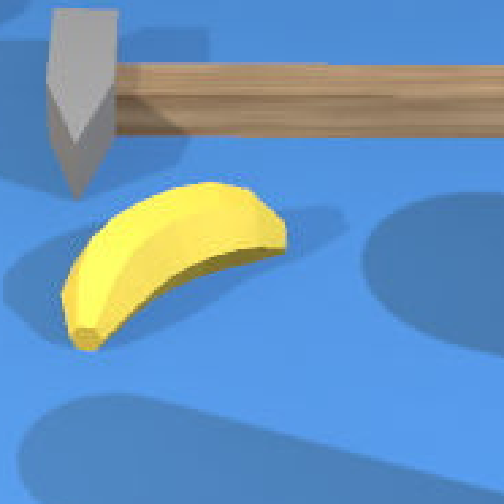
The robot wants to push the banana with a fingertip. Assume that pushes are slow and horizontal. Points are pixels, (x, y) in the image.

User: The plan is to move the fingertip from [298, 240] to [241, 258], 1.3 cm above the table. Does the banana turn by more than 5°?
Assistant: No.
